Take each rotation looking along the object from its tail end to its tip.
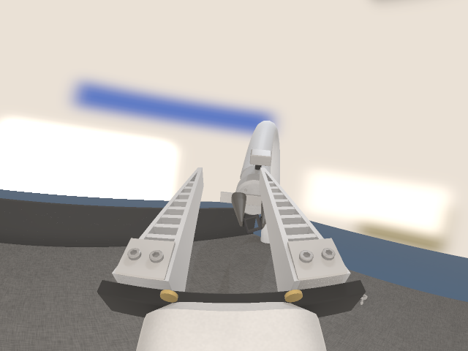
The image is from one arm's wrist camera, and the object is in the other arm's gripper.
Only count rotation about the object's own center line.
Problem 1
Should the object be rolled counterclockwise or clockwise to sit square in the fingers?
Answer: counterclockwise

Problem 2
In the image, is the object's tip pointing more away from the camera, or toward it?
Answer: toward

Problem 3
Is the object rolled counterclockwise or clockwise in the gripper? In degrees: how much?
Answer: clockwise, 22°
